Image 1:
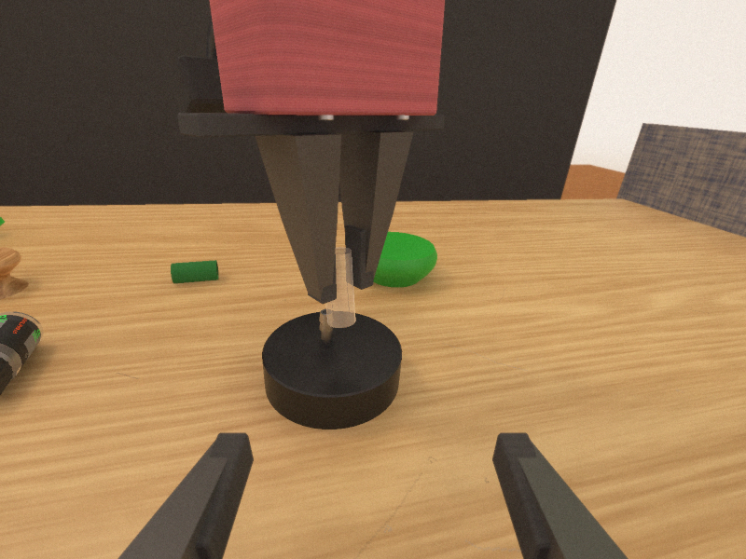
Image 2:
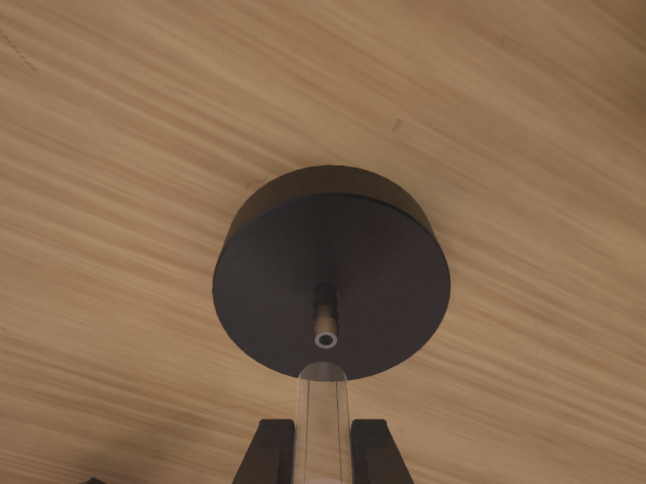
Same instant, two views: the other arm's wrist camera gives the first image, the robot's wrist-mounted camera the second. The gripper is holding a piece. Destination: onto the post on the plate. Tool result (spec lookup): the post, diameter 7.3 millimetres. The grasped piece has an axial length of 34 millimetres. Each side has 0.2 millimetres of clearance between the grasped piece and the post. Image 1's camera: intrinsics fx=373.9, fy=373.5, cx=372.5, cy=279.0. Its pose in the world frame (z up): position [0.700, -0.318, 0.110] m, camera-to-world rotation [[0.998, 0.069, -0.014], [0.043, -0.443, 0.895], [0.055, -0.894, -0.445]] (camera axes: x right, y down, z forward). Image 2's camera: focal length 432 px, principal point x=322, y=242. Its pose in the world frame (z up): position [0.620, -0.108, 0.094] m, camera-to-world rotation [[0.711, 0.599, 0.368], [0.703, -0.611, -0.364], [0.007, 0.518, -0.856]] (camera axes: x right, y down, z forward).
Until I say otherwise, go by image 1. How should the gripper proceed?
Tilt the piece's tail end 5° right and 6° closer to the camera, pivoting on its leading end. Move the piece 7 mm left and 11 mm farther from the camera. Then guide it straight on.
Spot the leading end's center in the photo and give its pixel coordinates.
x=341, y=321
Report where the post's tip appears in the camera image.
x=326, y=311
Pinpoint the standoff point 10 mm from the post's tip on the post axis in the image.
x=326, y=294
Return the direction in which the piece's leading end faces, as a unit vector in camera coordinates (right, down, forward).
[0.04, 0.94, 0.35]
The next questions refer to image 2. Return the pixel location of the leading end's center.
x=322, y=380
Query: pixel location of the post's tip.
x=325, y=340
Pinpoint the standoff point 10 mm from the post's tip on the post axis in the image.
x=326, y=370
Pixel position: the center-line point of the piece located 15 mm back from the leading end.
x=322, y=424
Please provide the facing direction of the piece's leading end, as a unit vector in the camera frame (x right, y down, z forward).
[-0.01, -0.39, 0.92]
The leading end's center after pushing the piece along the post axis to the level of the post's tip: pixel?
x=322, y=376
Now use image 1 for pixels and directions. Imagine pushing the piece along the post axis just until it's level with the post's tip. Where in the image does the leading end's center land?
x=341, y=324
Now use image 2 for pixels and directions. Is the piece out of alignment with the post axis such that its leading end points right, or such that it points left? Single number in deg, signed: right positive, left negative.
0
